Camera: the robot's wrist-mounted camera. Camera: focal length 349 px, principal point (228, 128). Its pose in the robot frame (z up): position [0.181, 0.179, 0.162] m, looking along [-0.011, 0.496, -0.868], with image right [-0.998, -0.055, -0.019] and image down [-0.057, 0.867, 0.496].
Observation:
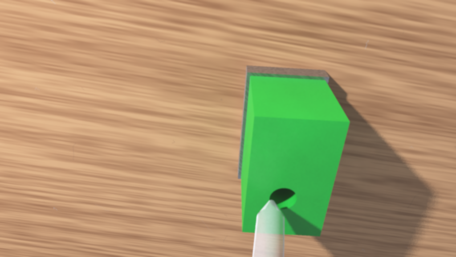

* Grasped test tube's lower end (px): (271, 202)
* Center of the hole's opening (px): (283, 198)
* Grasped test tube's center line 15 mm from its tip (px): (269, 229)
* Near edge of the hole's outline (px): (281, 188)
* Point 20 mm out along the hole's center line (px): (289, 235)
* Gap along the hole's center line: 3.6 mm
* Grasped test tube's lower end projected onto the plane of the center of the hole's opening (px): (270, 196)
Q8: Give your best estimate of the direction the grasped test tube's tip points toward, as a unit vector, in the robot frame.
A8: [-0.13, 0.01, -0.99]
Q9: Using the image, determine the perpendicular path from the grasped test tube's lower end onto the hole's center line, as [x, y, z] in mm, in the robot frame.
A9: [-5.2, 0.8, 0.0]
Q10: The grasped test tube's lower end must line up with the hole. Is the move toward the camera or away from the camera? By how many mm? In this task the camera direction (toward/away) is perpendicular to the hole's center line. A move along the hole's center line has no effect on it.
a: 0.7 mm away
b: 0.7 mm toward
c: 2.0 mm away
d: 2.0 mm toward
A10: c
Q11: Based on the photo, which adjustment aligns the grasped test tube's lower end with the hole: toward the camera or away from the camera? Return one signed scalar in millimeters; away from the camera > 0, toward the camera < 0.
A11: +2.0
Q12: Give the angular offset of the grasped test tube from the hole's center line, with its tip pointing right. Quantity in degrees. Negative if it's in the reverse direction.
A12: +7
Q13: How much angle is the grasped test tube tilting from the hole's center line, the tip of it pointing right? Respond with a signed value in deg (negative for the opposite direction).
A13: +7
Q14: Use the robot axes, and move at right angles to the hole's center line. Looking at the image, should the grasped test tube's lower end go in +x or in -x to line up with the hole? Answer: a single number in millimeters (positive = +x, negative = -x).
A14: -5.2
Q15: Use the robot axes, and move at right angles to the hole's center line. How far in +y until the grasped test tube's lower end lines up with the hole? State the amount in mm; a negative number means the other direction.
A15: +0.8
